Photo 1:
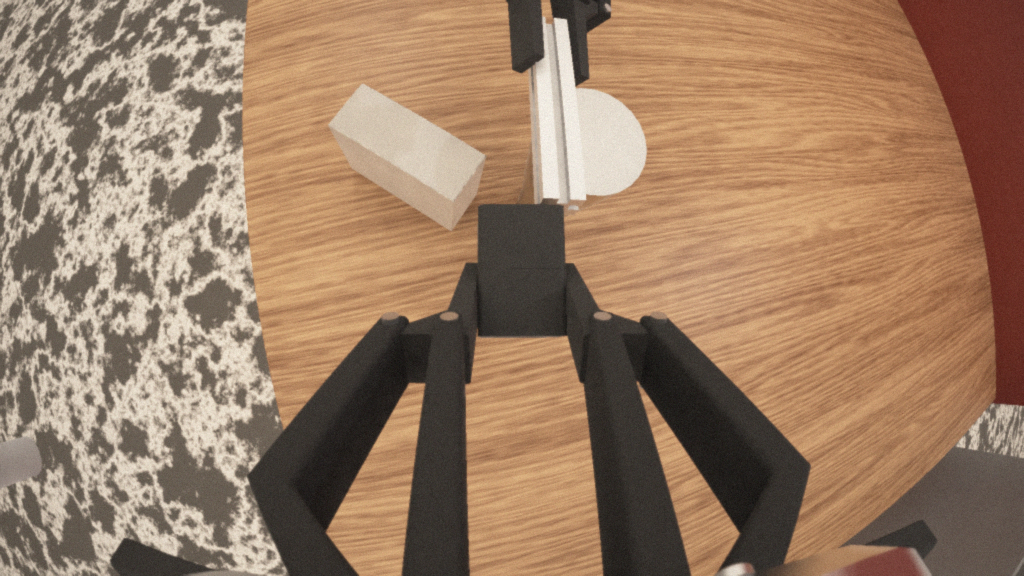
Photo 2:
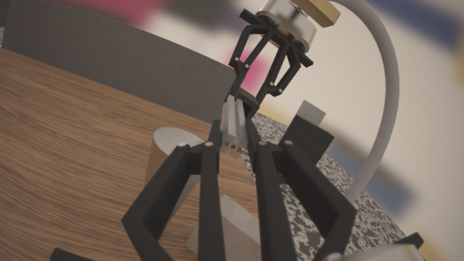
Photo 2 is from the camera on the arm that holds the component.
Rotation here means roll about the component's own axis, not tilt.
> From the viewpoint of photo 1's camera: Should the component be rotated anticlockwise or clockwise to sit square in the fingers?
Clockwise

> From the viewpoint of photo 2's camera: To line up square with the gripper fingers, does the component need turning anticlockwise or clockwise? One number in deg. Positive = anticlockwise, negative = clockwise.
27
